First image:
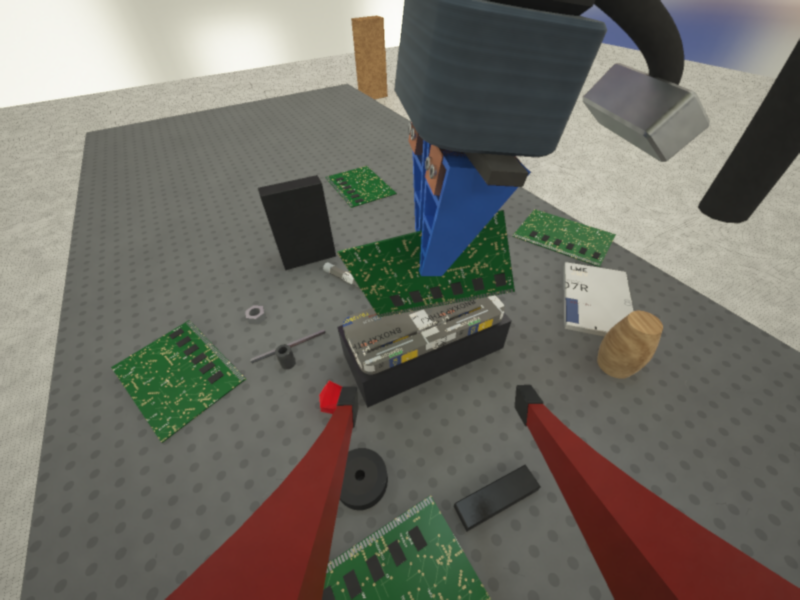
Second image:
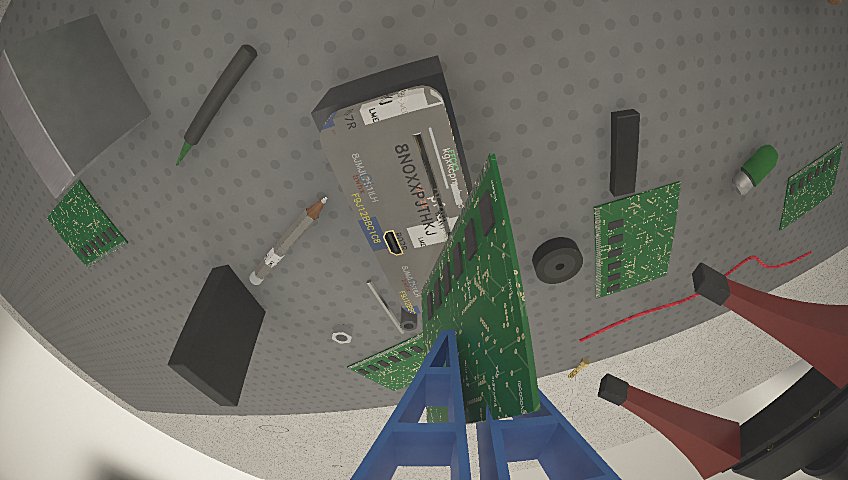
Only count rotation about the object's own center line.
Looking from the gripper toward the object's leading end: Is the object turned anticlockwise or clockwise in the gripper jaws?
clockwise
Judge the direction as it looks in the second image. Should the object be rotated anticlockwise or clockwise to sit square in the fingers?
anticlockwise
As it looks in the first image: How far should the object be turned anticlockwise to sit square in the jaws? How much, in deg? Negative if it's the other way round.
12
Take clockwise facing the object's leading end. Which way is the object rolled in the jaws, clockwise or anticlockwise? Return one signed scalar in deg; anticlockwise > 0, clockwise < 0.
12
